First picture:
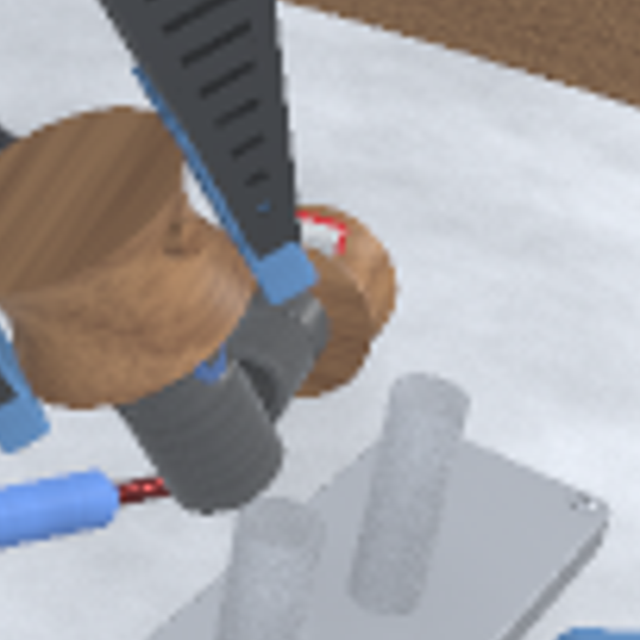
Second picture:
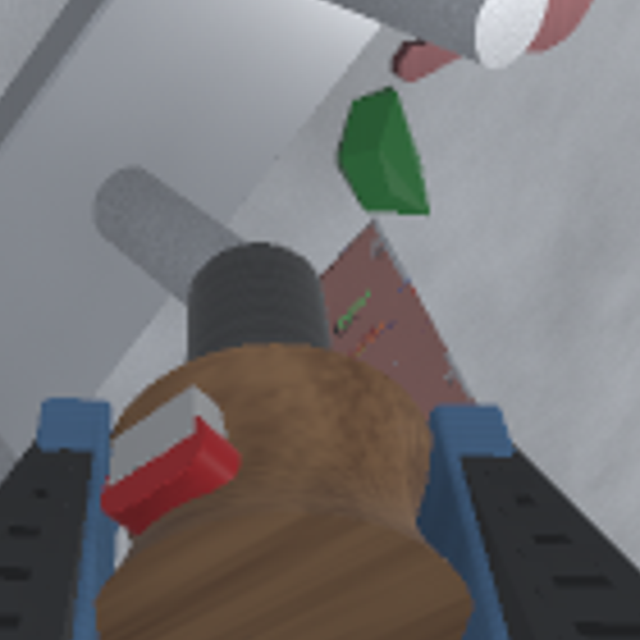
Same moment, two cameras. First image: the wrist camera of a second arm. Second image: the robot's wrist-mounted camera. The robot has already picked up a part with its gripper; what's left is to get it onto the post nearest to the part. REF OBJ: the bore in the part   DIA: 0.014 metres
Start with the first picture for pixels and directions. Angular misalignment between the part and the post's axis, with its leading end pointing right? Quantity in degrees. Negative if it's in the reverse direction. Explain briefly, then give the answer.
Leading end at [227, 468]
50 mm back along its center line: [71, 217]
If it were straight, that would be at [278, 151]
The difference has a component of 190.4 px left
At about 7.85 px/mm, that's 190.4 / 7.85 = 24.3 mm
Its tail end leans asin(24.3 / 50) = 29° that way, so its leading end points right
=> 29
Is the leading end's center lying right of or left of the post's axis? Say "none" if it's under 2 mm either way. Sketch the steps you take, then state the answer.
Leading end at [227, 468], post at [281, 522]
Gap along the axis ≈ 4.8 mm
Pushed straight on, it lands at [222, 496]
Its miss has a component of 62.4 px left
Scale that way ≈ 7.01 px/mm
Offset = 62.4 / 7.01 = 8.9 mm
=> left
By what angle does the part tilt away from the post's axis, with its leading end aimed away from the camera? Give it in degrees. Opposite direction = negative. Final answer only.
17
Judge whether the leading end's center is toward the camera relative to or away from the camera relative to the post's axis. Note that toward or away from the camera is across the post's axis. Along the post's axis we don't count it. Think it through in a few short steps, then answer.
The first picture: leading end at [227, 468], post at [281, 522]
The second picture: leading end at [255, 301], post at [270, 316]
Let g be the gap along the axis, d the offset away from the first picture's camera, and s the offset to the right in the first picture
s ≈ -8.9 mm
In the first picture it looks 6.1 mm out along the axis: 0.83 g + 0.55 d + 0.01 s = 6.1
In the second picture it looks -0.3 mm across the axis (down is positive): -0.93 d - 0.37 s = -0.3
Solving: g = 4.9 mm, d = 3.9 mm
=> away
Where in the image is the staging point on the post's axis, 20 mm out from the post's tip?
[303, 403]
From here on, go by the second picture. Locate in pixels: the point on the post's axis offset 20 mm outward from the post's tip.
[363, 388]
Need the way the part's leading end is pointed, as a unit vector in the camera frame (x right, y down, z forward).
[0.01, -0.72, 0.69]
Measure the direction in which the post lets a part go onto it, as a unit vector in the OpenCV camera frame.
[-0.54, -0.58, 0.61]
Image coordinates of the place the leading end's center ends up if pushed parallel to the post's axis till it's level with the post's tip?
[233, 285]
